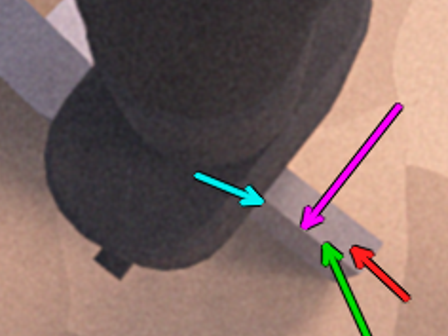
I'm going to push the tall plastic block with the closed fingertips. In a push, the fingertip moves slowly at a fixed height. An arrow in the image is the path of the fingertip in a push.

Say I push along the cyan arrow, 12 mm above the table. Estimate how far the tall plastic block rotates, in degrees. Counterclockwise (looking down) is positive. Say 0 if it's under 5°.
0
